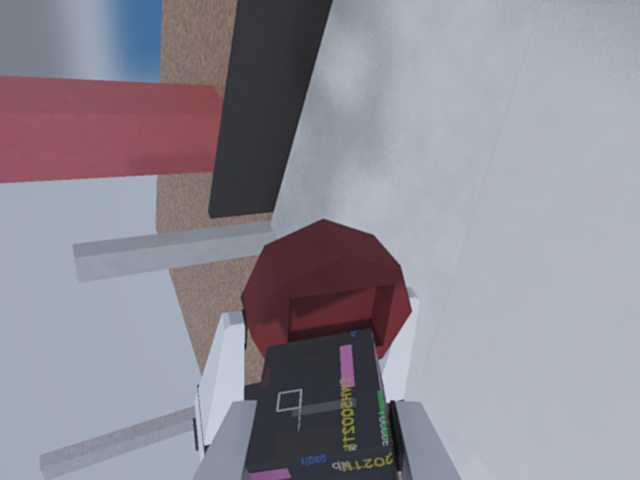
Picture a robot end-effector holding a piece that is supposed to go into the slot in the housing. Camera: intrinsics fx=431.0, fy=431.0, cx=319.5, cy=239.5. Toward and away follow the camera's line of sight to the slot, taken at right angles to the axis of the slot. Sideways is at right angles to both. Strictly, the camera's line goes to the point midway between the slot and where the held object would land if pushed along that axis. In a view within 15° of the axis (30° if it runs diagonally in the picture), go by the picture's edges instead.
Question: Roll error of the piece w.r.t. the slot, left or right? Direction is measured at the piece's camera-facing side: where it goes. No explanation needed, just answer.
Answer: left
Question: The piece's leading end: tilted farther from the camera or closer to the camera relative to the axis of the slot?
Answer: farther
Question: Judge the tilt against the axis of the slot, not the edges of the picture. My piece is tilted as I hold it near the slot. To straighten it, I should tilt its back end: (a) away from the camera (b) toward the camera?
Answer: a
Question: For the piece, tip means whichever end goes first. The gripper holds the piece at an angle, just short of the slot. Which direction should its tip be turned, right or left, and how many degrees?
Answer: Left, 16 degrees
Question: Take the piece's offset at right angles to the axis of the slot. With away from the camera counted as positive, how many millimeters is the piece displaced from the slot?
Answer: -6.9 mm
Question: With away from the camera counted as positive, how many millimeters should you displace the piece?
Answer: 6.9 mm
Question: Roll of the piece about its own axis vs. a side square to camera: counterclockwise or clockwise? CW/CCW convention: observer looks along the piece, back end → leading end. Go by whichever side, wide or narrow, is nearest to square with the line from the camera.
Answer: counterclockwise
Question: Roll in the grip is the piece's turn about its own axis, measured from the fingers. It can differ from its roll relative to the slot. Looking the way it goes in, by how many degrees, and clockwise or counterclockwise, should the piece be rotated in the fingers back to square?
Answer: It should be rotated 13° clockwise back to square.
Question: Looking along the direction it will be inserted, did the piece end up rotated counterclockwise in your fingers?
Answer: Yes
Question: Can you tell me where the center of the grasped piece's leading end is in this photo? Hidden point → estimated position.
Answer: [326, 363]
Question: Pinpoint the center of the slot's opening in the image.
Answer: [340, 324]
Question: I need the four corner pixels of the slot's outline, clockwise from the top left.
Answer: [289, 298], [395, 284], [383, 345], [286, 363]
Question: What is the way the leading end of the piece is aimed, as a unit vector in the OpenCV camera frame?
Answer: [0.01, -0.44, 0.90]
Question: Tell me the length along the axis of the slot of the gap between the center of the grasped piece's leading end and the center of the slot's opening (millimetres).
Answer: 20.0 mm
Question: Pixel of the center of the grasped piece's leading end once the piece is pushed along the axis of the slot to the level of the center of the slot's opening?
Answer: [309, 325]
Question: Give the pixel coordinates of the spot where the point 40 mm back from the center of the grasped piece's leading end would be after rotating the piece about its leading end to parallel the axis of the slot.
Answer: [375, 471]
